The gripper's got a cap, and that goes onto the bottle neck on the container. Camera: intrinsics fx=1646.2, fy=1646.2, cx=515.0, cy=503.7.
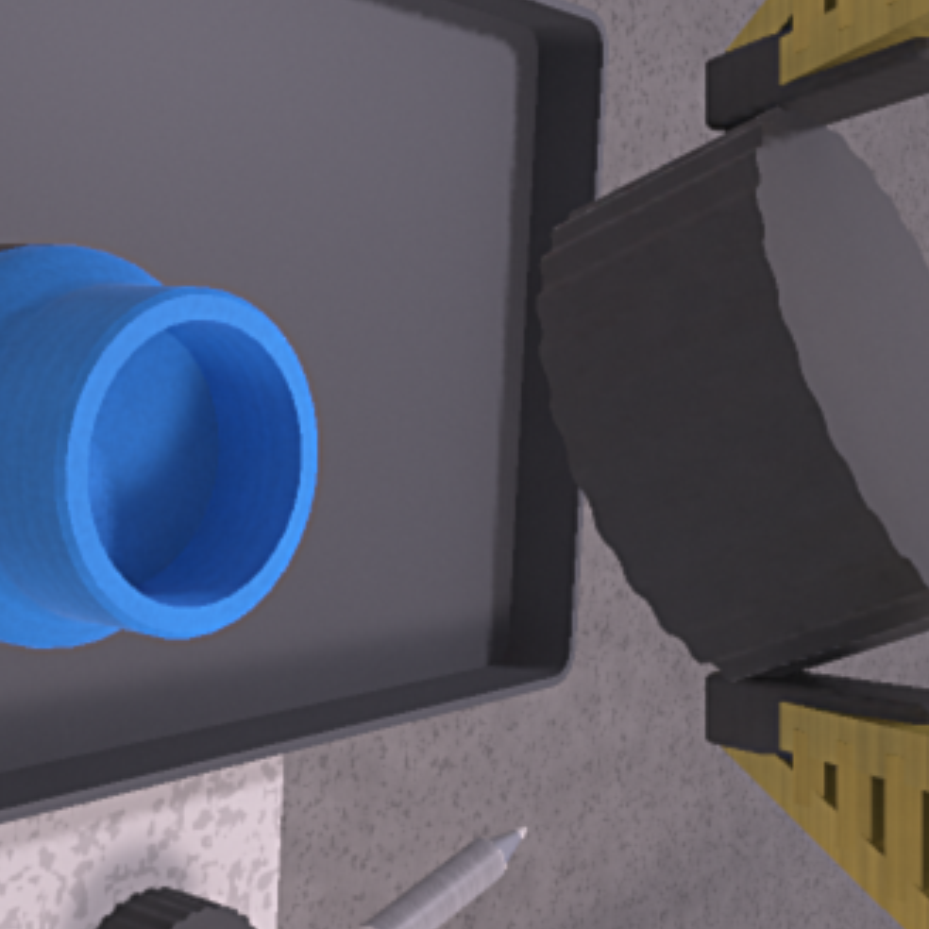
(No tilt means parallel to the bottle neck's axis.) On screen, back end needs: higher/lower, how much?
Lower, 25°
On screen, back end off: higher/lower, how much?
Higher, 25°
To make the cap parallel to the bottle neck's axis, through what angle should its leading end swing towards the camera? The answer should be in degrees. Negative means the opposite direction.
-2
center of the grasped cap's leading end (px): (686, 440)
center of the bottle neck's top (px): (202, 464)
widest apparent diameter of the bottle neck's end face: 338 px
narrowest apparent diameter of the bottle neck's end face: 249 px
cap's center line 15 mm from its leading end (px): (867, 365)
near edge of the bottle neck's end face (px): (67, 453)
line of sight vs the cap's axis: 66°
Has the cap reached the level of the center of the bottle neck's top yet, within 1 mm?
no
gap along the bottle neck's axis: 51.0 mm
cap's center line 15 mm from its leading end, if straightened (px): (873, 456)
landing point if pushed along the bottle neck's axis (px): (208, 398)
